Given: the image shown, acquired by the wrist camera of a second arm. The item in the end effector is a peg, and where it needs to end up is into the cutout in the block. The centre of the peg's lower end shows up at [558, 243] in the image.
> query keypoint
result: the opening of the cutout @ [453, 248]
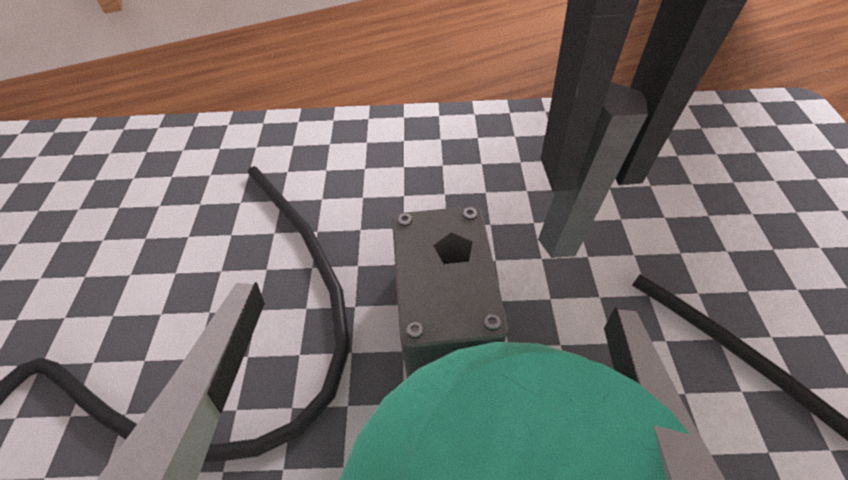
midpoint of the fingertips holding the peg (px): [588, 173]
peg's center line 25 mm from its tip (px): [580, 194]
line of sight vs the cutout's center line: 36°
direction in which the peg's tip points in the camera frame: [-0.02, 0.60, 0.80]
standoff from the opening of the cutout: 18.9 mm
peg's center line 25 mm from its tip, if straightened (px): [575, 193]
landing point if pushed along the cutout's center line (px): [548, 272]
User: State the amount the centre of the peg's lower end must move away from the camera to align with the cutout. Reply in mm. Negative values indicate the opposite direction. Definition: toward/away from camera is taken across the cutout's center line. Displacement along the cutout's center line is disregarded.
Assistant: 3.1
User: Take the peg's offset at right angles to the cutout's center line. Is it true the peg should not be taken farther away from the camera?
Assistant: No
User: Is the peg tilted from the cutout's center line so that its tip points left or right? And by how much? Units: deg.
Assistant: 3° left
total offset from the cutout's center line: 37.1 mm
